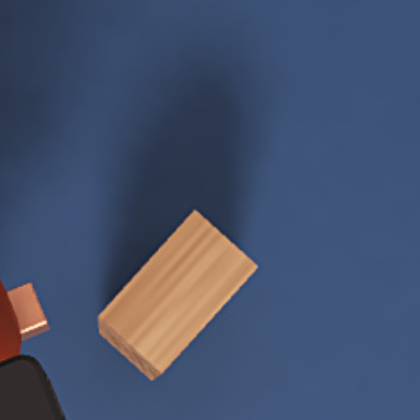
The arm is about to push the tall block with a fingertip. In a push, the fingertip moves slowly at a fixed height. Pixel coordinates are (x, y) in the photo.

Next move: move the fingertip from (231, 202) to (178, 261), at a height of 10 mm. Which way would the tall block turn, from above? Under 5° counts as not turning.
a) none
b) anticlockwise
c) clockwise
b
